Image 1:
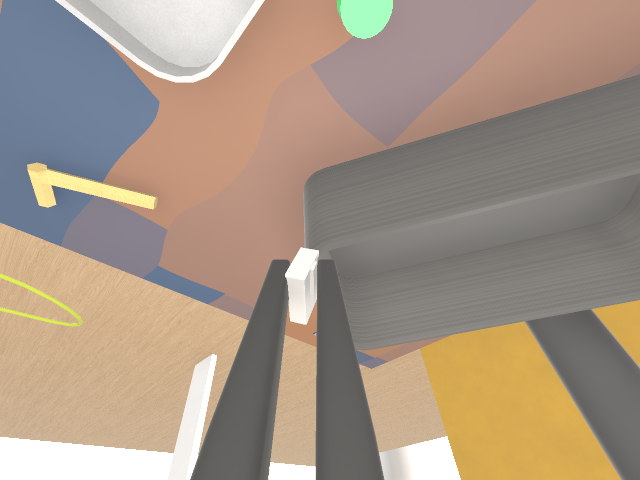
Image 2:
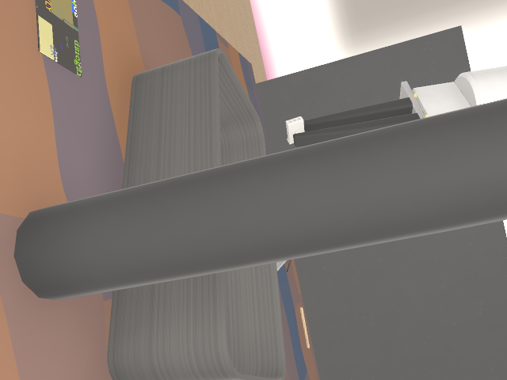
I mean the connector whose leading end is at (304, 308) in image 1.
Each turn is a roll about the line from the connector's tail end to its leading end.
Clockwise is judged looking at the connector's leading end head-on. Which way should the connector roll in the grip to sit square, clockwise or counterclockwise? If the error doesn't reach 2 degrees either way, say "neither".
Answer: Clockwise
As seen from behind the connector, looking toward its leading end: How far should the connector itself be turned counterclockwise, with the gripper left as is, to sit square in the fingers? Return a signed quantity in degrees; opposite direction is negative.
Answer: 16
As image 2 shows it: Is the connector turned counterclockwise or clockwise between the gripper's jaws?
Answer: Counterclockwise
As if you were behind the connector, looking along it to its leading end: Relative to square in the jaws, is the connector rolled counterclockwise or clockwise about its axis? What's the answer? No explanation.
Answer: Clockwise
